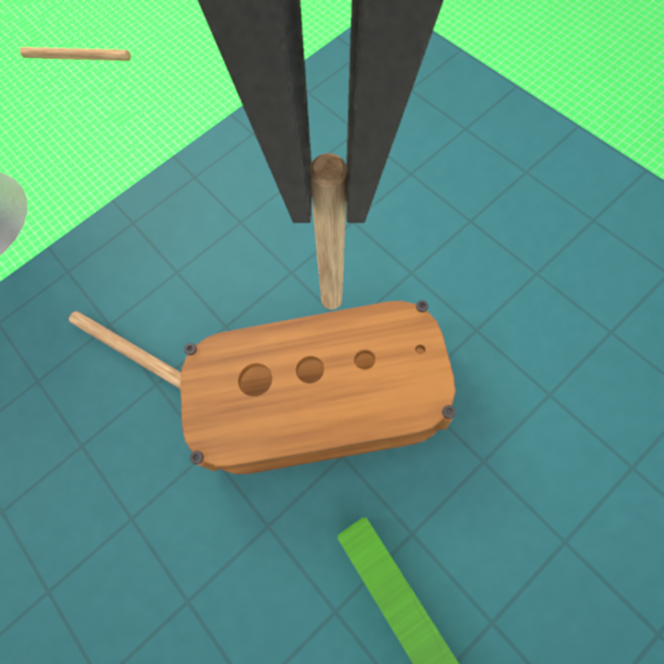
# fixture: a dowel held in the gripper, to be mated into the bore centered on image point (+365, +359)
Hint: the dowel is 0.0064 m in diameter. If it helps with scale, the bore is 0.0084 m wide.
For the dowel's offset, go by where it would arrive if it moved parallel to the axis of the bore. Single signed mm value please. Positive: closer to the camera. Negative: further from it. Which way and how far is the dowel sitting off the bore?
-1
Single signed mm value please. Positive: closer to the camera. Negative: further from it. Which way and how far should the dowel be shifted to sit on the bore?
1
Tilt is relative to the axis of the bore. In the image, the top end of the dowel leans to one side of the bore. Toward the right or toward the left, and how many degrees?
Toward the right, 4°
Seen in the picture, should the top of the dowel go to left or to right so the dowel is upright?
left
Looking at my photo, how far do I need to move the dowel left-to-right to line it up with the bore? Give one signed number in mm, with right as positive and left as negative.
+8 mm
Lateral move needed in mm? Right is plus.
8 mm
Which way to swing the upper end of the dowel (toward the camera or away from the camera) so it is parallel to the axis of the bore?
away
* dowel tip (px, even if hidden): (331, 300)
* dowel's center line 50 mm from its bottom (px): (329, 229)
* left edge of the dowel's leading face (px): (323, 301)
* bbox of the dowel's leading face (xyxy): [323, 292, 339, 307]
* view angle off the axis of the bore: 19°
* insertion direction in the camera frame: [0.09, 0.37, 0.92]
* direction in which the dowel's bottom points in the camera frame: [0.00, 0.24, 0.97]
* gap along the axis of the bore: 57 mm
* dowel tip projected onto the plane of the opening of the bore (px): (344, 359)
